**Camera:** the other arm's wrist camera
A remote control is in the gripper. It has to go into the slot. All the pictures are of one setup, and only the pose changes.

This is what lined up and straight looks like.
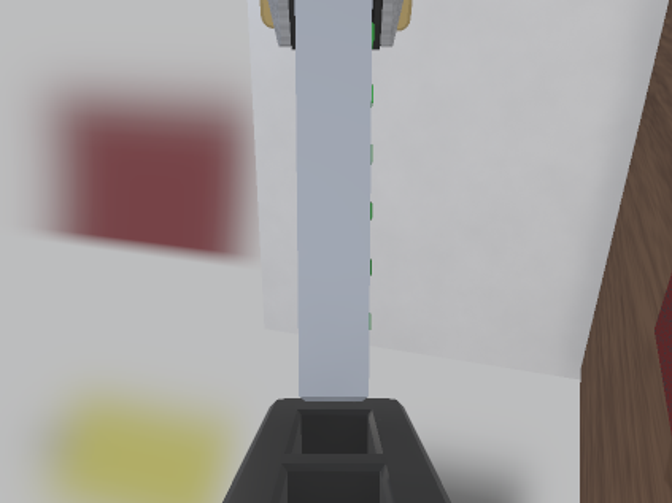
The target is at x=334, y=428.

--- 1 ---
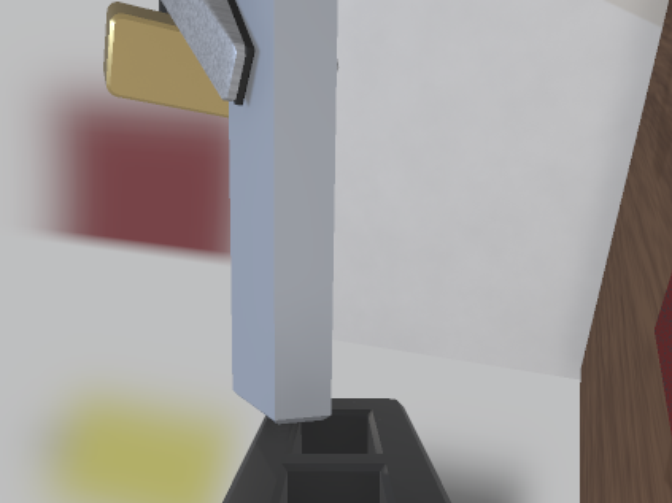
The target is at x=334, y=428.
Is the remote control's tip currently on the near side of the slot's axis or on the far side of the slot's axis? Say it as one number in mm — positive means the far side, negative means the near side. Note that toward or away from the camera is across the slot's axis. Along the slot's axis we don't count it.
18.9

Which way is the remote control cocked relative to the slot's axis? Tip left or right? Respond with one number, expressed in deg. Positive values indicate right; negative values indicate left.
-1

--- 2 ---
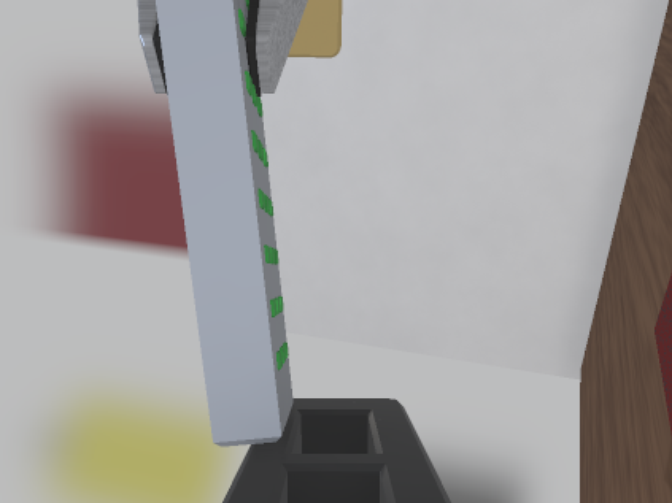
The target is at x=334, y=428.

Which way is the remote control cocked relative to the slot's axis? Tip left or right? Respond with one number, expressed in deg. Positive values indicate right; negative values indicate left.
5

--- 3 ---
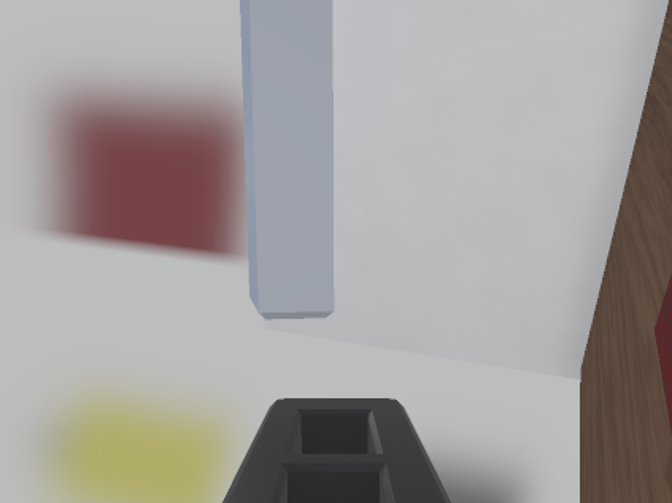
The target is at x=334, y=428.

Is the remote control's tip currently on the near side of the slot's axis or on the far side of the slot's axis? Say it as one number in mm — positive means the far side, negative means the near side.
-7.9

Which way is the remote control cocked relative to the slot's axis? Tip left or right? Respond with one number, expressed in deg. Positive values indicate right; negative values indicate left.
0

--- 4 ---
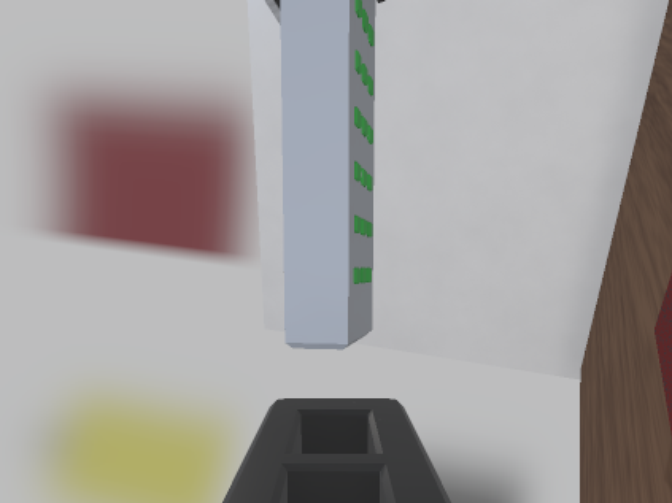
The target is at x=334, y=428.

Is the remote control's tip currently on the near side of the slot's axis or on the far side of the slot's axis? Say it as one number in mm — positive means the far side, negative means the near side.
12.0

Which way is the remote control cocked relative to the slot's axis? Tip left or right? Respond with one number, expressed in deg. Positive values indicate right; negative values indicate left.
0

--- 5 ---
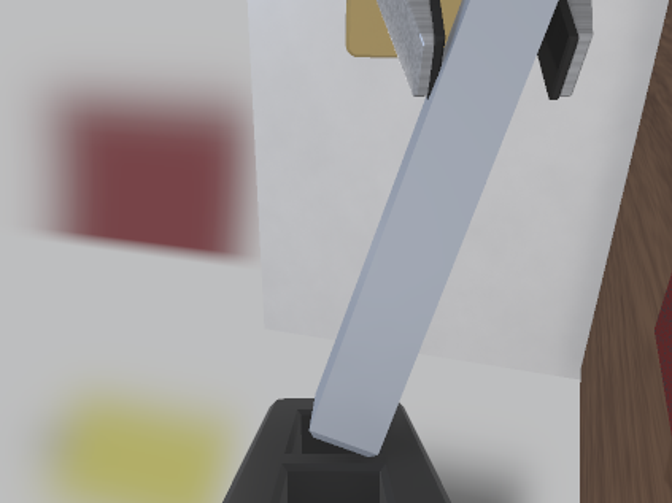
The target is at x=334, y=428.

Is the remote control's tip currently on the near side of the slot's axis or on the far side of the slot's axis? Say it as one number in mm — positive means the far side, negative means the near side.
-8.5

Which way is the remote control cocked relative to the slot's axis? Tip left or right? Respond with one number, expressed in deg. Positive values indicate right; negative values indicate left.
-20

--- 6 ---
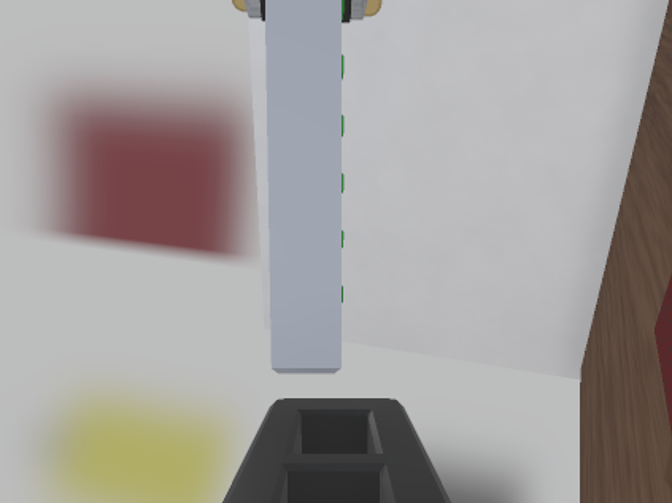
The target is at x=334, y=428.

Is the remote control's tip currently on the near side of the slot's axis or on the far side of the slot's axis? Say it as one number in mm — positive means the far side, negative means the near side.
0.7

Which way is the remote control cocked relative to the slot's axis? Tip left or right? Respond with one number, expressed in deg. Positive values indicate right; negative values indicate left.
0

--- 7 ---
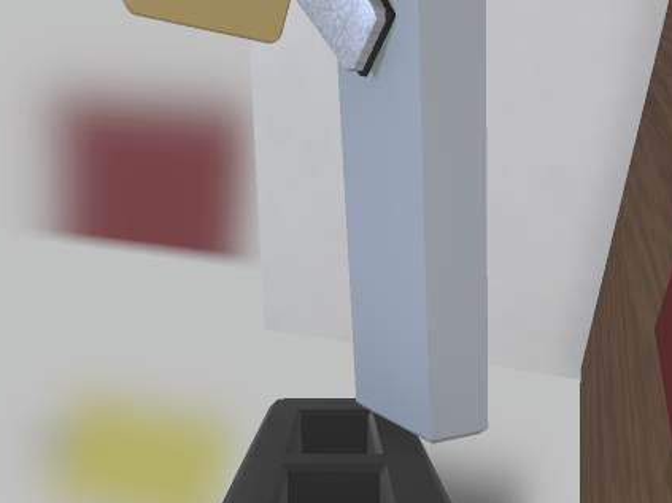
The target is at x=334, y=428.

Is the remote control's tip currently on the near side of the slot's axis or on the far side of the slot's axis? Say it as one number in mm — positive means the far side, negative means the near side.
1.4

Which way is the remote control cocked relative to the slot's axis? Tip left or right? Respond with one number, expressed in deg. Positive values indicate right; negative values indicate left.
3
